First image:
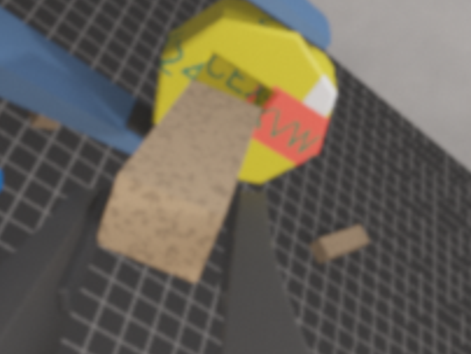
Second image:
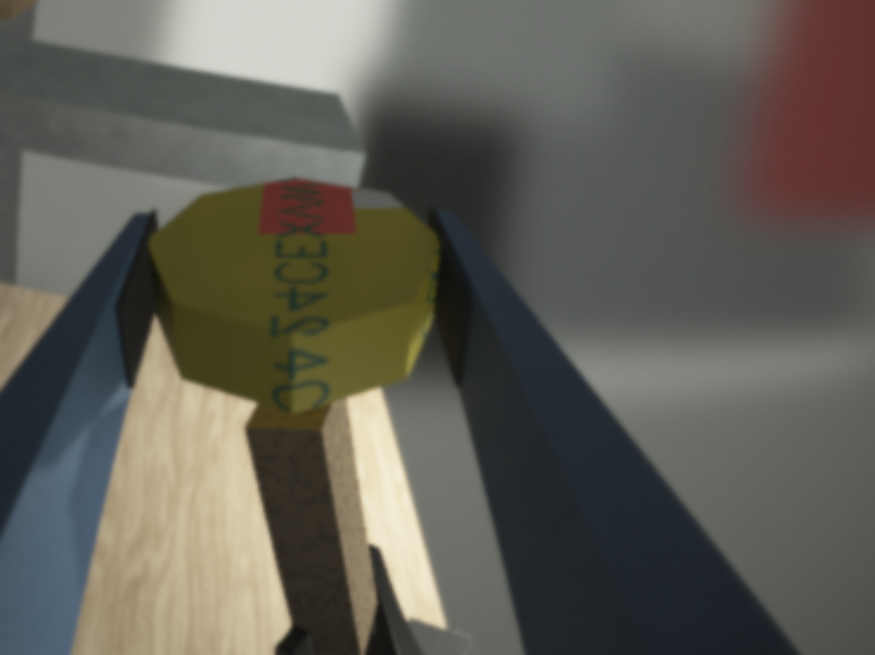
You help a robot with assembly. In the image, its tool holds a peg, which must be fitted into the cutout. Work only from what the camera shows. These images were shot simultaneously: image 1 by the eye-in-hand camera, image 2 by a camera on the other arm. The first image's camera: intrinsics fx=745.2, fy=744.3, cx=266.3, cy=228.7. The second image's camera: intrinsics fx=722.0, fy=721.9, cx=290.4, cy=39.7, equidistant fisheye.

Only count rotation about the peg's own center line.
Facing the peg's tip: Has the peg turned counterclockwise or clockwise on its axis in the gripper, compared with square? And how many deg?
Counterclockwise, 21.0°

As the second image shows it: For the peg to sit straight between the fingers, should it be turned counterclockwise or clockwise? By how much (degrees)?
Clockwise, 21.0°
